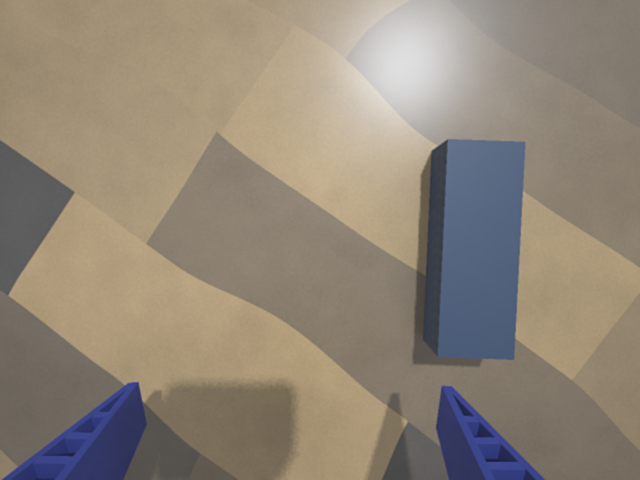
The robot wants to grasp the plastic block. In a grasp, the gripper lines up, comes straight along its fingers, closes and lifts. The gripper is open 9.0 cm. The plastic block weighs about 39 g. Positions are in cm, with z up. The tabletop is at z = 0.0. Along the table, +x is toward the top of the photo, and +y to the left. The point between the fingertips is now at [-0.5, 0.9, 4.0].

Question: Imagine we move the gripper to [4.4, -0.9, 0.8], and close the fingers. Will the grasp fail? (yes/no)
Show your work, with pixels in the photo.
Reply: Open fingertips: [225, 240] and [465, 242]
Their height above the table: 0.8 cm
Way in: a finger hits the plastic block at [477, 282].
Answer: yes

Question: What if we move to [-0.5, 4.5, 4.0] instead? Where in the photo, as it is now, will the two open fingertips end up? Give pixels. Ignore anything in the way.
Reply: [25, 403] and [318, 406]
